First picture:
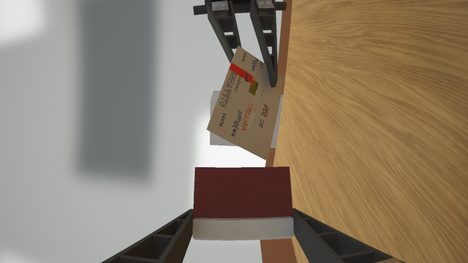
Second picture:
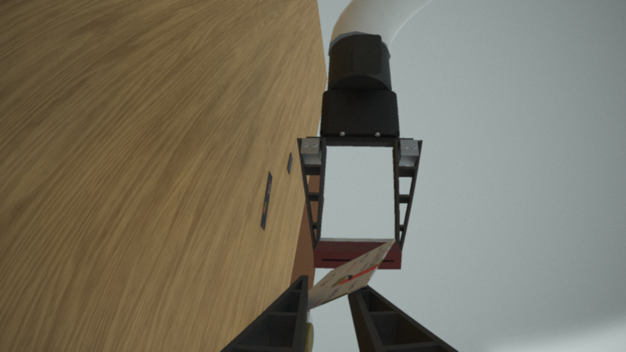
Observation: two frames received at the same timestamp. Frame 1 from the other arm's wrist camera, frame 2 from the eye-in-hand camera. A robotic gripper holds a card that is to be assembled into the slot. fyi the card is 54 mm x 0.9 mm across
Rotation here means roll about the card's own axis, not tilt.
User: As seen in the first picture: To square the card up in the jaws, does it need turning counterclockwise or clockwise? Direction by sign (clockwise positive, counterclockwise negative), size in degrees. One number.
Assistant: -31.9

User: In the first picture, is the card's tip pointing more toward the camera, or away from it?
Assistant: Toward
